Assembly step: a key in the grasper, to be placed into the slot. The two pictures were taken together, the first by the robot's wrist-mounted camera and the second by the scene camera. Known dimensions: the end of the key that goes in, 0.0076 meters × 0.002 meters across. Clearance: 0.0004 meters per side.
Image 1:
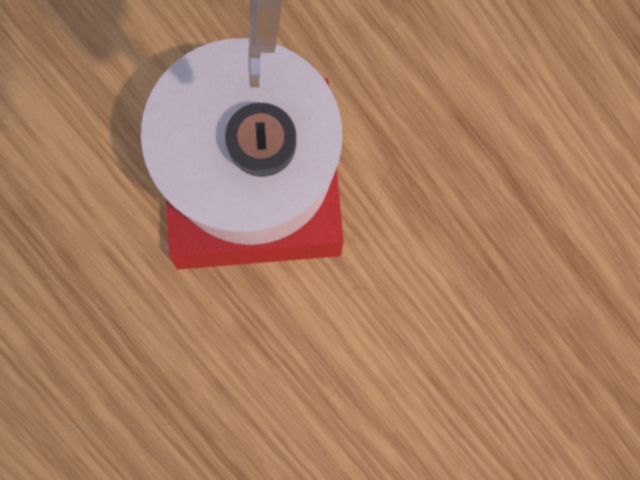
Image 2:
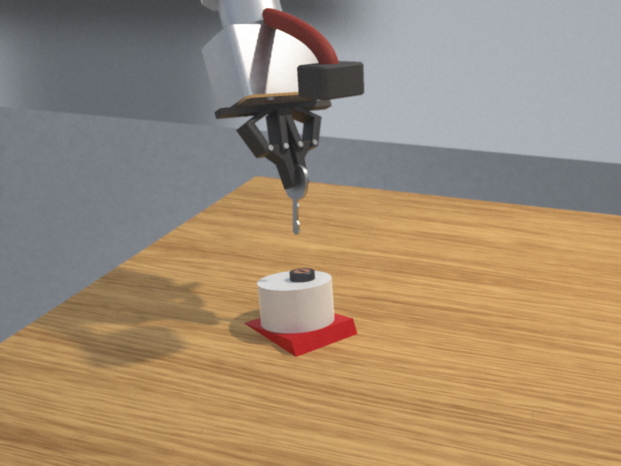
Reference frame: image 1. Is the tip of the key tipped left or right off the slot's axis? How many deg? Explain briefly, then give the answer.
Tip at (253, 78)
20 mm back along its center line: (256, 30)
If it were straight, that would be at (246, 29)
The difference has a component of 9.9 px right
At about 5.32 px/mm, that's 9.9 / 5.32 = 1.9 mm
Its tail end leans asin(1.9 / 20) = 5° that way, so its tip points left
Final answer: left, 5°

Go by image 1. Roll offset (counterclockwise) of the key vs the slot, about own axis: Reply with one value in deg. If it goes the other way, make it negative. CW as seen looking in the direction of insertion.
-1

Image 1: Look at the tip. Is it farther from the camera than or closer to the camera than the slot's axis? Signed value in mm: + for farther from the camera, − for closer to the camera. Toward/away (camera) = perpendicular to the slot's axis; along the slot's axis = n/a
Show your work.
Image 1: tip at (253, 78), slot at (260, 135)
Image 2: tip at (296, 234), slot at (301, 271)
Let g be the gap along the axis, d the offset away from image 1's camera, and s the offset to the right in image 1
s ≈ 0.3 mm
In image 1 it looks 13.0 mm out along the axis: 0.33 g + 0.94 d = 13.0
In image 2 it looks 29.7 mm out along the axis: 0.97 g + 0.18 d + 0.16 s = 29.7
Solving: g = 30.0 mm, d = 3.3 mm
Final answer: +3.3
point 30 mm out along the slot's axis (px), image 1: (254, 92)
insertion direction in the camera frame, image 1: [-0.06, 0.12, 0.99]
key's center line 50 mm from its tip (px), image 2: (296, 173)
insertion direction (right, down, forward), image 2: [0.08, 0.98, 0.19]
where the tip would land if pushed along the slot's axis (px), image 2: (299, 270)
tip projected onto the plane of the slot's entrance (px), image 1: (260, 125)
